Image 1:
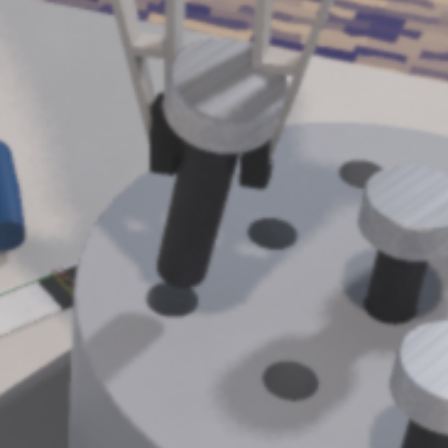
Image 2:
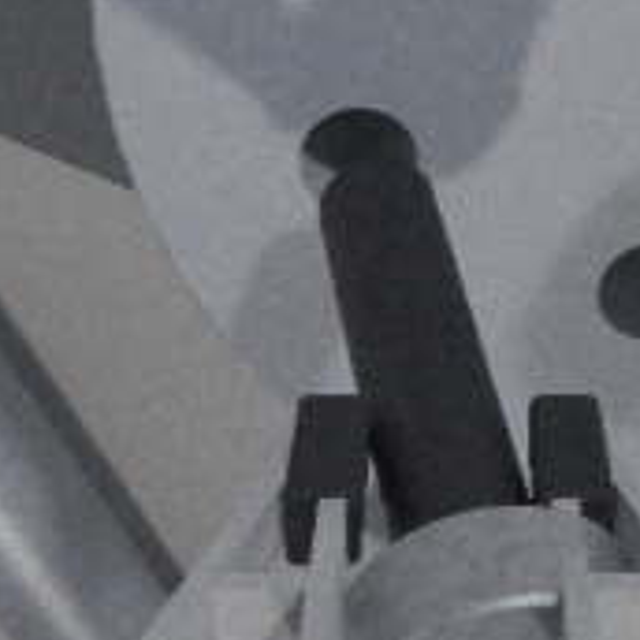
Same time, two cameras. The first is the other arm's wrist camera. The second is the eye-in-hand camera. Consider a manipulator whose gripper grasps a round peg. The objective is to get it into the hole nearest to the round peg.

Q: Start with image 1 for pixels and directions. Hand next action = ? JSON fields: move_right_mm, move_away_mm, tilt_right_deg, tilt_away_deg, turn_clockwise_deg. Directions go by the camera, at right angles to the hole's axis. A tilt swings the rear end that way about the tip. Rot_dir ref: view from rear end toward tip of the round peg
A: {"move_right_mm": -1.5, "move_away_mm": 0.3, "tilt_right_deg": -5, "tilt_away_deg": 11, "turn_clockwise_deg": 0}
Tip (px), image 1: (181, 268)
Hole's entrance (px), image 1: (172, 299)
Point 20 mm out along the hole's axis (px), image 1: (178, 235)
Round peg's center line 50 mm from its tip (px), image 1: (218, 120)
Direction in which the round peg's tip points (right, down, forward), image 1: [-0.08, 0.55, 0.83]
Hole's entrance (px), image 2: (359, 162)
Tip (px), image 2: (376, 207)
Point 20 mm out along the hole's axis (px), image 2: (365, 253)
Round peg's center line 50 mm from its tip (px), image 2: (477, 582)
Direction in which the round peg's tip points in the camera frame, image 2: [-0.19, -0.62, 0.76]
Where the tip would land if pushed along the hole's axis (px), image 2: (372, 161)
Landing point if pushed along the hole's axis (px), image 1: (178, 300)

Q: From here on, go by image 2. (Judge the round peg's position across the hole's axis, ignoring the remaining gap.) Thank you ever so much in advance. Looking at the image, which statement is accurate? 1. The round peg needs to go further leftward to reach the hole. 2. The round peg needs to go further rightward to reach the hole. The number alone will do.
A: 1

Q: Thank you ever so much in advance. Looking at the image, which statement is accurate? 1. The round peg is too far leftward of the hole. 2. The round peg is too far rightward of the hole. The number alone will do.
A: 2

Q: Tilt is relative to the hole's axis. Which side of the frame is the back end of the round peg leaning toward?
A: Right

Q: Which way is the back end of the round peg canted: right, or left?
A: It's canted right.
